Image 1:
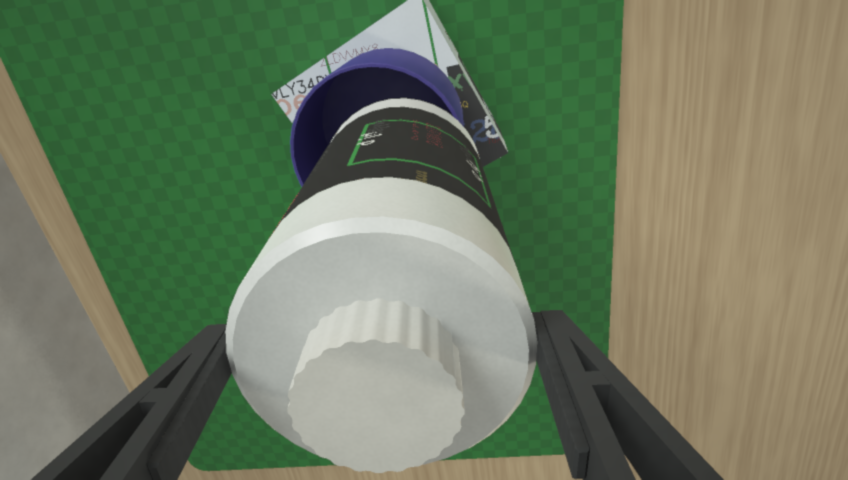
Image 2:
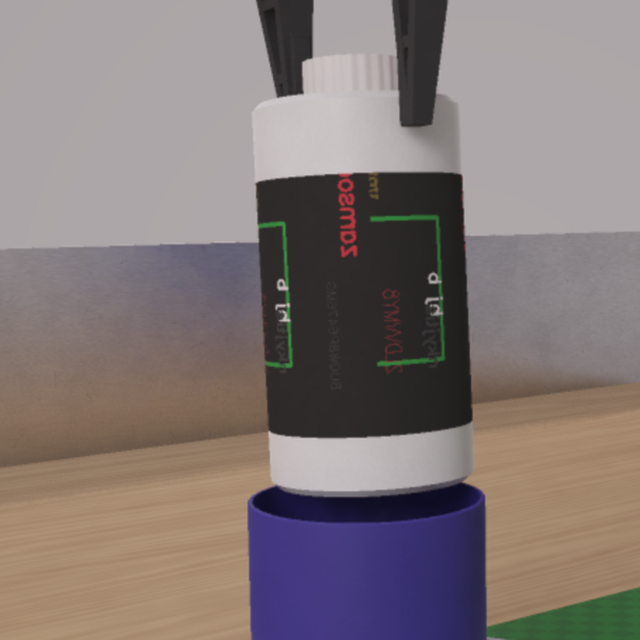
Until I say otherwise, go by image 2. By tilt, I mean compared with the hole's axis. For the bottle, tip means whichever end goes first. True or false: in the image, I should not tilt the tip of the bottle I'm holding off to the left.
False

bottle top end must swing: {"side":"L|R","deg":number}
{"side":"R","deg":2}

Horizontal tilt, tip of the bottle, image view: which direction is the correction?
Left

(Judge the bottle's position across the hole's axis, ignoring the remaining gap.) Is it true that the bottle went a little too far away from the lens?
Yes

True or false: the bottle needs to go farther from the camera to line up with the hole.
False

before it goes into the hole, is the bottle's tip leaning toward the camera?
yes

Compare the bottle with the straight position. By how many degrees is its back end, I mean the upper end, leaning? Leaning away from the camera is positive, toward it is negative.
+2°

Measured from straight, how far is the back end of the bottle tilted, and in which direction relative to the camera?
2°, away from the camera

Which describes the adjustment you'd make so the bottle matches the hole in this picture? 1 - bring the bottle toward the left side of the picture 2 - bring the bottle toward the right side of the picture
1
